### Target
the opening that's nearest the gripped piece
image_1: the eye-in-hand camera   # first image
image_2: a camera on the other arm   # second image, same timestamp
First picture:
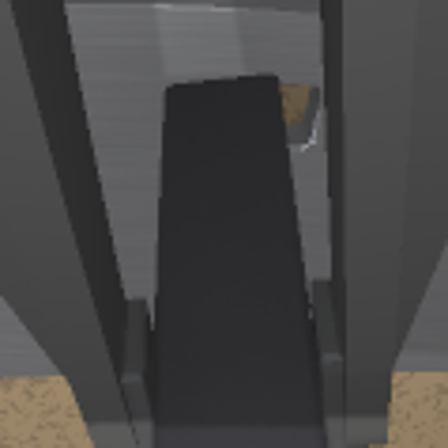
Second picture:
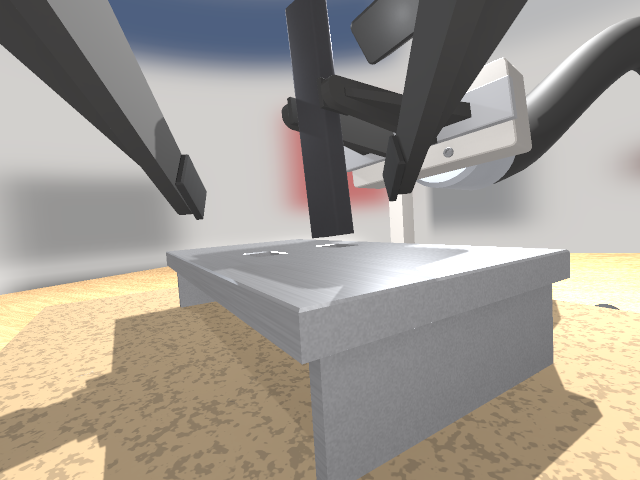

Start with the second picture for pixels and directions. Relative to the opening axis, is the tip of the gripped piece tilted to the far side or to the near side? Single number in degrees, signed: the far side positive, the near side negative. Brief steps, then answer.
If it were straight, the gripped piece would be seen about 87° from end-on
It's seen about 91° from end-on
Its back end leans 91 - 87 = 4° to the far side, so its tip points to the near side
Answer: -4

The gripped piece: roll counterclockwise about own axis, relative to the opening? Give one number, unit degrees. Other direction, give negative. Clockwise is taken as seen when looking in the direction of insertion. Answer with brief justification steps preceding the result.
Across its tip, its midline runs from (319, 237) to (347, 233)
Matched to the opening, that would run from (322, 237) to (343, 234)
So it's rolled about 13° counterclockwise
Answer: 13

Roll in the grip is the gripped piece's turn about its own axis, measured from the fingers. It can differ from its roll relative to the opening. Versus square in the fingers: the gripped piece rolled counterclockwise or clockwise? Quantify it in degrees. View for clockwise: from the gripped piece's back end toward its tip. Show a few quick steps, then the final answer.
Across its tip, its midline runs from (319, 237) to (347, 233)
Square in the fingers, that would run from (319, 237) to (347, 233)
So it's rolled about 0°
Answer: 0°

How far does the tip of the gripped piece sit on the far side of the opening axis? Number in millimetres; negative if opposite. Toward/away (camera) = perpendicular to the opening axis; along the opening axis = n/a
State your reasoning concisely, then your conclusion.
The second picture: tip at (332, 235), opening at (336, 245)
The first picture: tip at (224, 109), opening at (262, 115)
Let g be the gap along the axis, d the offset away from the second picture's camera, and s the offset to the right in the second picture
s ≈ -1.2 mm
In the second picture it looks 3.8 mm out along the axis: 1.0 g + 0.08 d = 3.8
In the first picture it looks -2.1 mm out along the axis: 0.53 g - 0.7 d - 0.48 s = -2.1
Solving: g = 3.3 mm, d = 6.3 mm
Answer: 6.3
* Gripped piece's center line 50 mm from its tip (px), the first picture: (238, 382)
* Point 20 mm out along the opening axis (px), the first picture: (286, 198)
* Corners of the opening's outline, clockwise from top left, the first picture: (211, 82), (323, 88), (310, 148), (203, 143)
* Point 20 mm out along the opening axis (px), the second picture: (333, 190)
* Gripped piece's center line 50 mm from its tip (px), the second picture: (317, 107)
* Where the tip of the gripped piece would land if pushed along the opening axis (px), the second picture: (333, 244)
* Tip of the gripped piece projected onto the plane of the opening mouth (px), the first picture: (222, 97)

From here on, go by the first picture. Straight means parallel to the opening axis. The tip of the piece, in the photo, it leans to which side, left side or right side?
right
